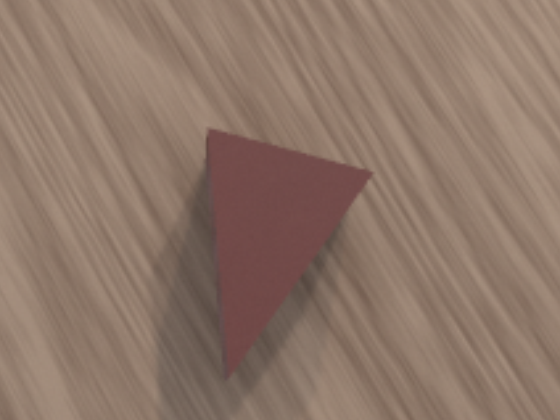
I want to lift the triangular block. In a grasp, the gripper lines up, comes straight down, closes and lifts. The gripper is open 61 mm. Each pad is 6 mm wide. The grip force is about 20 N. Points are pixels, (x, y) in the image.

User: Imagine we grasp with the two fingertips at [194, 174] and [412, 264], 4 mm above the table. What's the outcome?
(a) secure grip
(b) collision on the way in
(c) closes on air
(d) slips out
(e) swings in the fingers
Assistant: a
